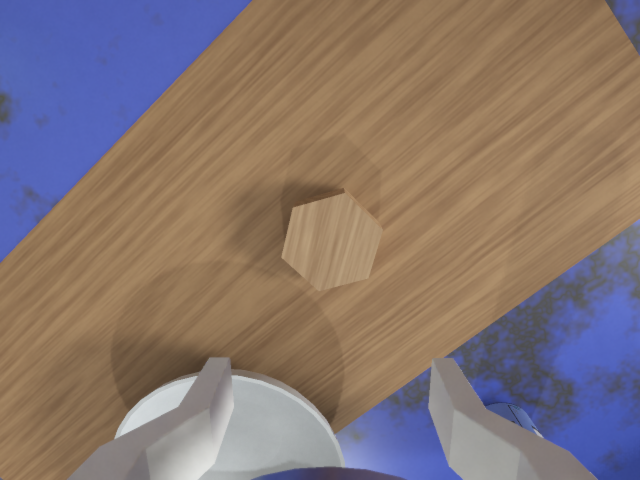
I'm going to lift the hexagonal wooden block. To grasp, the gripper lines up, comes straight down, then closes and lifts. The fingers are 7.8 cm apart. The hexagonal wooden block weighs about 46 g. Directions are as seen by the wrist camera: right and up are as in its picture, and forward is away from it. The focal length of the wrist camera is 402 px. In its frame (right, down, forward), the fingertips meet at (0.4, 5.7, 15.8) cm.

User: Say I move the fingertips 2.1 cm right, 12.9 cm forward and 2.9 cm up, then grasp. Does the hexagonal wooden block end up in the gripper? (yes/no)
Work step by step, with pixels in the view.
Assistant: Open fingertips: (300, 278) and (409, 277)
Their height above the table: 1.5 cm
Way in: a finger hits the hexagonal wooden block at (298, 267).
Answer: no

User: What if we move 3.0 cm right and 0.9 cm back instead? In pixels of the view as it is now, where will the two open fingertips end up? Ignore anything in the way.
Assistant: (307, 391) and (518, 392)

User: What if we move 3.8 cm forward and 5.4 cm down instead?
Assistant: (249, 464) and (408, 466)

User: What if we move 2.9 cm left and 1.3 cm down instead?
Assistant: (159, 416) and (356, 418)

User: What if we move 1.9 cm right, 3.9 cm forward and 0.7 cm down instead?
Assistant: (287, 368) and (446, 369)

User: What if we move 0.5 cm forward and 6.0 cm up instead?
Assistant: (234, 231) and (427, 230)

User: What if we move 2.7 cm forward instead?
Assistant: (244, 362) and (413, 362)

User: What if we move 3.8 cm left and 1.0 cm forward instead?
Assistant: (146, 374) and (331, 375)
